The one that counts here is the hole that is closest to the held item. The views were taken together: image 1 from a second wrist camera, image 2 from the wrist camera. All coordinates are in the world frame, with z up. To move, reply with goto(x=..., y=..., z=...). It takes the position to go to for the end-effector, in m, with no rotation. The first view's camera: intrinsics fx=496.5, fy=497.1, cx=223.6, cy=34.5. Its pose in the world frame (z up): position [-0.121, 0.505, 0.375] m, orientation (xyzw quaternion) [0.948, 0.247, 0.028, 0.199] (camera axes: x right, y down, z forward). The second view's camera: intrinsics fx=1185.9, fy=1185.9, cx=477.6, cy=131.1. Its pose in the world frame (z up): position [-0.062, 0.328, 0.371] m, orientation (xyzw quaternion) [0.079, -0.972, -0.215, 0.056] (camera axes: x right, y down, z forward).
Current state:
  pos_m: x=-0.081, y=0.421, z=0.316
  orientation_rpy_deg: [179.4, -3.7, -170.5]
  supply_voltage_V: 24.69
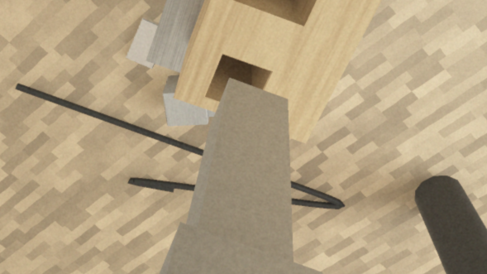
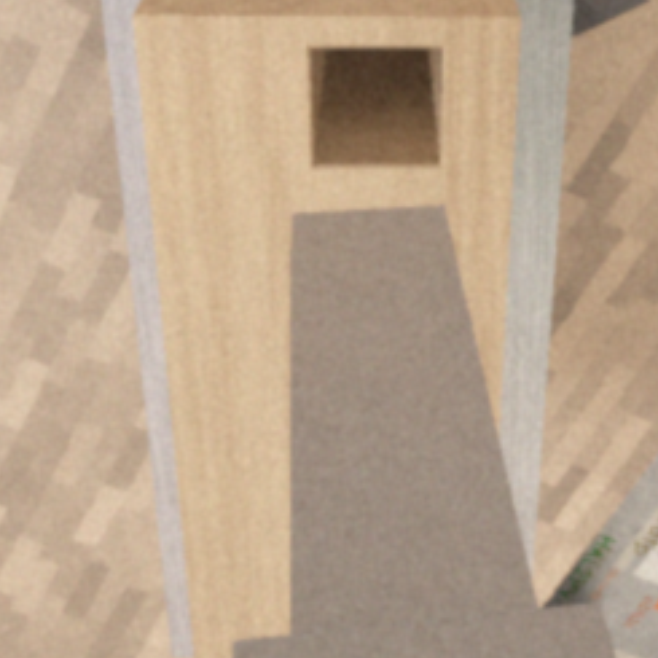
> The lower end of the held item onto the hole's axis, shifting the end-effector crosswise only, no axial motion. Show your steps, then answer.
Now at x=-0.081, y=0.421, z=0.316
Move by x=0.000, y=-0.010, z=0.000
x: -0.081 + 0.000 = -0.081
y: 0.421 - 0.010 = 0.411
z: 0.316 + 0.000 = 0.316
Answer: goto(x=-0.081, y=0.411, z=0.316)
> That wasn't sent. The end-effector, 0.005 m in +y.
goto(x=-0.081, y=0.426, z=0.316)
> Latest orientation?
[179.4, -3.7, -170.5]
